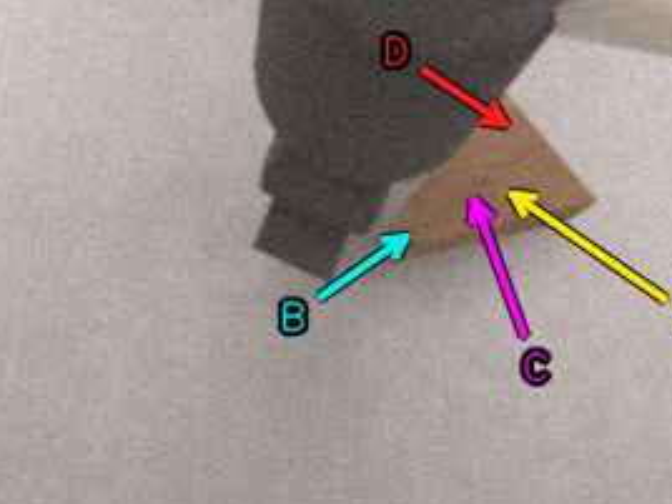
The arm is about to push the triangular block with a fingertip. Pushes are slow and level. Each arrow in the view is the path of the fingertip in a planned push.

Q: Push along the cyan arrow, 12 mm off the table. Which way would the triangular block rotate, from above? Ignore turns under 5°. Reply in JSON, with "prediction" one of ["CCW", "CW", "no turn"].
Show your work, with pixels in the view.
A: The push goes from (320, 296) to (406, 237).
In the view, it goes mostly right.
The center of mass is at (478, 185).
The push's line passes through the center of mass.
Pushing right, through the center of mass, slides it with almost no turn.
Answer: {"prediction": "no turn"}
